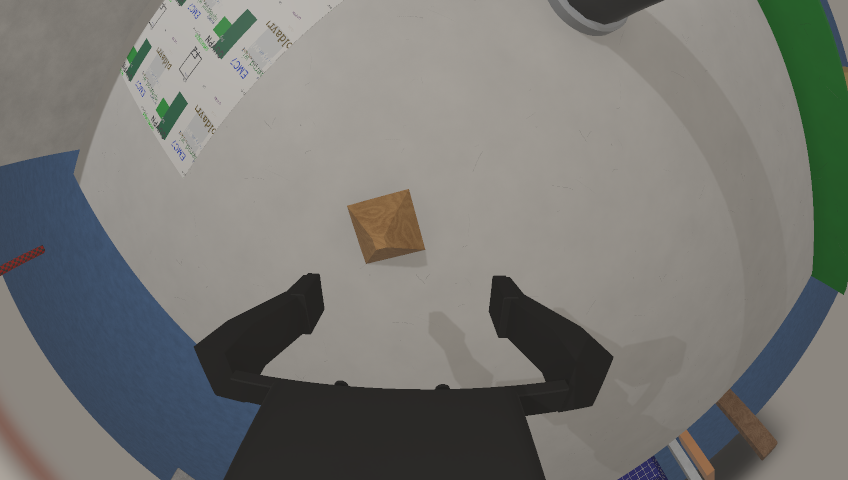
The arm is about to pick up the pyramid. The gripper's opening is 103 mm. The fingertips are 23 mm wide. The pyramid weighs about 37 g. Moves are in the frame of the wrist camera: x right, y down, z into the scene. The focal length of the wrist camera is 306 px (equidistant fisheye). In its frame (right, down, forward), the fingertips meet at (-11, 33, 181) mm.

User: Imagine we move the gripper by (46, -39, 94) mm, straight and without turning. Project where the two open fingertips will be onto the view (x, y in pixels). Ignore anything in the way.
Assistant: (405, 232) and (517, 233)

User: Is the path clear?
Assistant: No

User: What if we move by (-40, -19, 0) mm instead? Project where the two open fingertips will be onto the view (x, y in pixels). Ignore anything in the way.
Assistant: (265, 259) and (424, 262)

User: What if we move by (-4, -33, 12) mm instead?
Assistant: (321, 239) and (480, 240)

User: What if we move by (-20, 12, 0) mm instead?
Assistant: (294, 309) and (457, 314)

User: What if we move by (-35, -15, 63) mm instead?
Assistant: (307, 261) and (430, 262)

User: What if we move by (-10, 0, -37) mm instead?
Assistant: (282, 302) and (486, 307)

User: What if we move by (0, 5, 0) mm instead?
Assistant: (322, 299) and (490, 301)

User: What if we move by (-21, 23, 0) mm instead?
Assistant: (293, 325) and (454, 331)

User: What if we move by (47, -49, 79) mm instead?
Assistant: (405, 220) and (522, 222)
